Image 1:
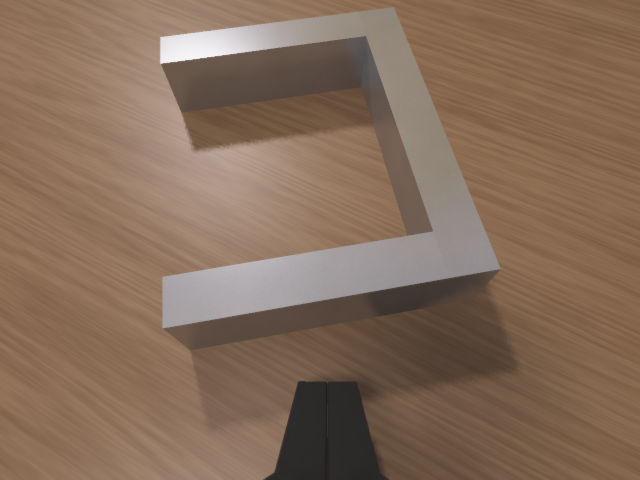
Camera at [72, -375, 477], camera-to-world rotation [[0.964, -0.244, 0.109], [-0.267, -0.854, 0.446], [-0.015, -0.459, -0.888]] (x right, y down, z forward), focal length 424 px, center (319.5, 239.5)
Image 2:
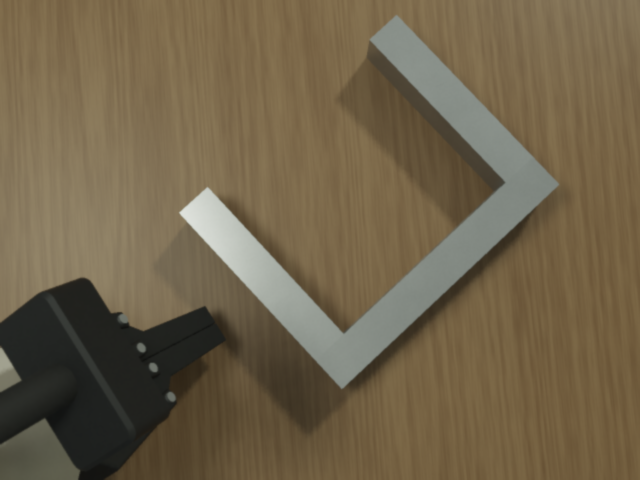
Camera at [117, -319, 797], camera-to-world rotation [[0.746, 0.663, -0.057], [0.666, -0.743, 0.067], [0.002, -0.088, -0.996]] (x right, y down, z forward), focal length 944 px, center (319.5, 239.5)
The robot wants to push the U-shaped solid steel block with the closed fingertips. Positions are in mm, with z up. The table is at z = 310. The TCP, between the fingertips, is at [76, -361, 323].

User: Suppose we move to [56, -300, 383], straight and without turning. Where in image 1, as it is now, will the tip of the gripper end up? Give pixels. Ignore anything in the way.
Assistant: [195, 178]

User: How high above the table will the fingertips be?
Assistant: 73 mm

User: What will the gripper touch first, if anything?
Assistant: Nothing
